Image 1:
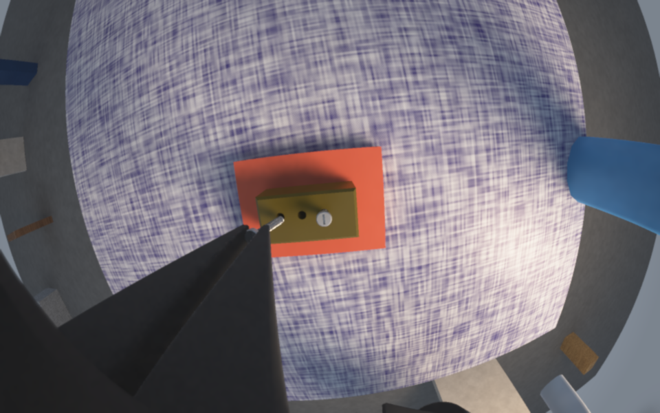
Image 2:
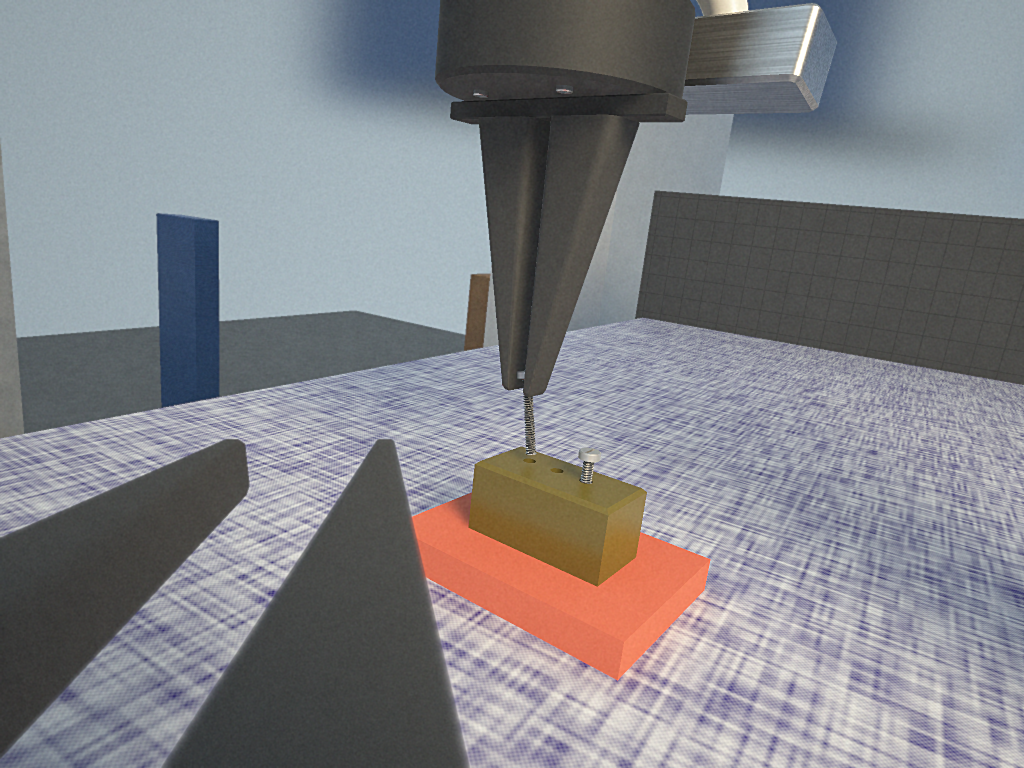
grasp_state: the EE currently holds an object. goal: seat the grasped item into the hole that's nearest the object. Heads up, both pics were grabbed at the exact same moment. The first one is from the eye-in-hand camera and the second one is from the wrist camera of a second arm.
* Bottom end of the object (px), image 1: (280, 219)
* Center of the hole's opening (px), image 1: (280, 217)
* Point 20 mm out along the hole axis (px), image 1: (272, 229)
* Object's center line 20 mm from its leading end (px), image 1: (262, 231)
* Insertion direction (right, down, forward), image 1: [0.00, -0.25, 0.97]
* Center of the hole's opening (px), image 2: (529, 460)
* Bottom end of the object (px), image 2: (531, 454)
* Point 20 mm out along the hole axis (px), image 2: (535, 408)
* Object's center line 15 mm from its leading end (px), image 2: (529, 413)
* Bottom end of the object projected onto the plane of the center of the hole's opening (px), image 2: (530, 461)
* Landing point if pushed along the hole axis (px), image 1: (281, 218)
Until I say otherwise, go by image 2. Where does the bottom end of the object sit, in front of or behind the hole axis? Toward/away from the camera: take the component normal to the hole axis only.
In front
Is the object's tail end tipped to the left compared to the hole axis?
Yes
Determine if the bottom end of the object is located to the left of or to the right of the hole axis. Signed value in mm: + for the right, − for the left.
+0.2
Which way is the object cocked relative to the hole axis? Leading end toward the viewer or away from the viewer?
Toward
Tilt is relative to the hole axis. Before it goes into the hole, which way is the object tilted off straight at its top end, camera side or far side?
Far side
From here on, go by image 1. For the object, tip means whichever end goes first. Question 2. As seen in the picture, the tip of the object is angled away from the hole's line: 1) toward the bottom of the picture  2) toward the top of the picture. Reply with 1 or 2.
1
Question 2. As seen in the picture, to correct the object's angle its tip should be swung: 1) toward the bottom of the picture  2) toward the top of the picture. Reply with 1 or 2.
2
